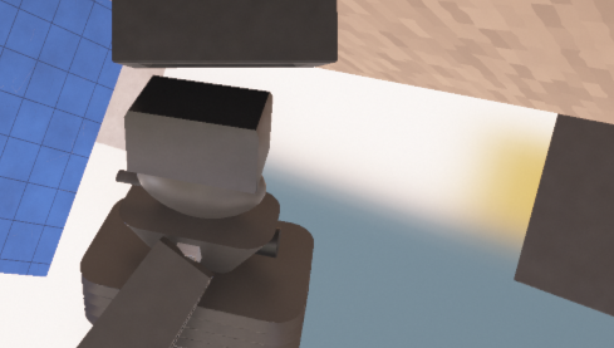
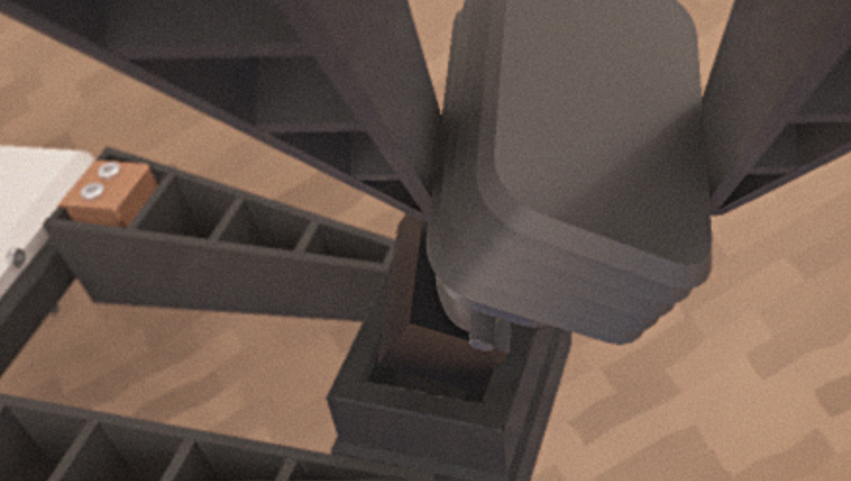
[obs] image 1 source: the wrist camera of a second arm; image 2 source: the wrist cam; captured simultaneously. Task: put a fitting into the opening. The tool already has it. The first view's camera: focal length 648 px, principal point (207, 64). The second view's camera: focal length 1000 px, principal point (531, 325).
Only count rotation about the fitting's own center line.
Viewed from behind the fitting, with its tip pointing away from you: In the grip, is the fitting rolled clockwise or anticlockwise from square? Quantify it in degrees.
Clockwise, 2 deg

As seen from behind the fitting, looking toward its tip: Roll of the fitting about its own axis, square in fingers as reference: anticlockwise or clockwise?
Clockwise
